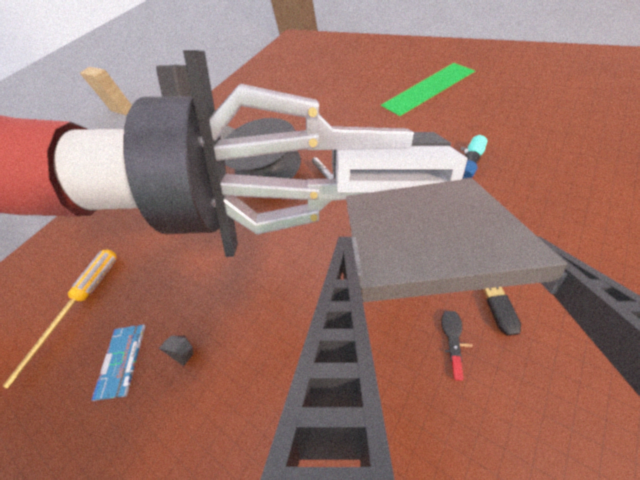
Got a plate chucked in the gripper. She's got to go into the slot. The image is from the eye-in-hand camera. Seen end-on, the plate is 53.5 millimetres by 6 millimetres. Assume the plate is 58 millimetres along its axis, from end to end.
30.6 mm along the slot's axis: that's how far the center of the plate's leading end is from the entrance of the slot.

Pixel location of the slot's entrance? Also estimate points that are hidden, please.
(400, 175)
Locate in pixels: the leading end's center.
(407, 192)
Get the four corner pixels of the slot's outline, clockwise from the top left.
(349, 169), (453, 169), (450, 181), (348, 181)
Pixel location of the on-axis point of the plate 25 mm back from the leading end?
(423, 222)
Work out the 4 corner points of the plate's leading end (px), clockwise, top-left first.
(345, 195), (471, 177), (469, 190), (347, 207)
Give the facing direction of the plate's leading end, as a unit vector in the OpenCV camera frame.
[0.00, -0.56, 0.83]
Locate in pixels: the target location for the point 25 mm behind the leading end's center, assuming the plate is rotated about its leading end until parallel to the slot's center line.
(424, 219)
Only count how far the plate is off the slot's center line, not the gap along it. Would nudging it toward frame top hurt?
Yes
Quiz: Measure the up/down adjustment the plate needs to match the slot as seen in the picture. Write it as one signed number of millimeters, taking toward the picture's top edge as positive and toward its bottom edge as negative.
-2.8 mm
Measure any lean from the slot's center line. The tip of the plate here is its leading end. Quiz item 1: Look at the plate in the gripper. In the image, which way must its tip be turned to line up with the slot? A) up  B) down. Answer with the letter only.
B
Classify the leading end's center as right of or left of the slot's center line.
Left
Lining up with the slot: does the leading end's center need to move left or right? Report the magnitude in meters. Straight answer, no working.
0.0047 m right
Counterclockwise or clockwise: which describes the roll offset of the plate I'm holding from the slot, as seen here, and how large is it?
Counterclockwise, 9.0°.
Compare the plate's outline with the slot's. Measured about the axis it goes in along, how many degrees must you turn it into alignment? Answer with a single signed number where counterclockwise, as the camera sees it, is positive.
-9.0 degrees
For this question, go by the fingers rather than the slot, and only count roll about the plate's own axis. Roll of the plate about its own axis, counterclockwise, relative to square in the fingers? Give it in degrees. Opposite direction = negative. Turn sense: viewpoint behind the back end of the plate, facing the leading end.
9.0
